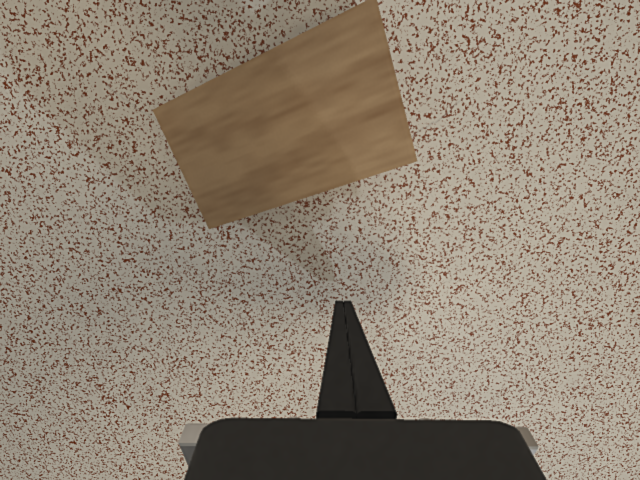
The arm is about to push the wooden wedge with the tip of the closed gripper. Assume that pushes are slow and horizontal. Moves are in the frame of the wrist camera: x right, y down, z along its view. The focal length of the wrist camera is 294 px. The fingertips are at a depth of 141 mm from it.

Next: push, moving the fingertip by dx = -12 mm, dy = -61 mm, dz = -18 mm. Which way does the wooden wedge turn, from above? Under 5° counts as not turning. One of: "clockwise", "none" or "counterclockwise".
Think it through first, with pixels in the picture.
The push goes from [342, 305] to [316, 170].
In the picture, it goes mostly up.
The center of mass is at [306, 124].
The push's line passes through the center of mass.
Pushing up, through the center of mass, slides it with almost no turn.
Answer: none

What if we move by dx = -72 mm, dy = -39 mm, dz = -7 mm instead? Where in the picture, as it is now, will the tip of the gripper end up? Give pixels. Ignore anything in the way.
[185, 222]

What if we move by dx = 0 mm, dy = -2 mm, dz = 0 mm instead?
[342, 300]

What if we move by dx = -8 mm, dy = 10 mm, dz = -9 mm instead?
[325, 332]

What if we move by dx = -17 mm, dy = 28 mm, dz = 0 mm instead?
[307, 364]

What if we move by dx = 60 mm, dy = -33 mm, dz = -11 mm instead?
[480, 235]
